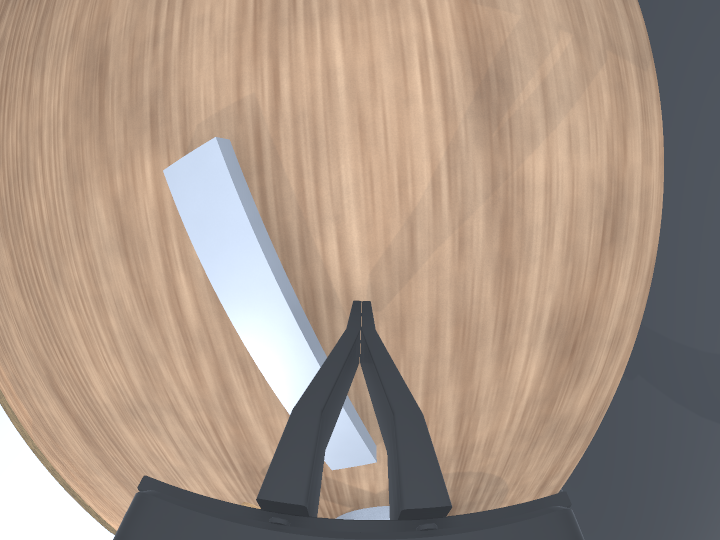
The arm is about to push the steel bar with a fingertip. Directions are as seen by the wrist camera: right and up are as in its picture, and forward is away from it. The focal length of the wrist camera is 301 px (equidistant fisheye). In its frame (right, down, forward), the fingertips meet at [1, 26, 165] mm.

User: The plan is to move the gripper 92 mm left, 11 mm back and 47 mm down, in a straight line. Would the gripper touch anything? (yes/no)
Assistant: yes
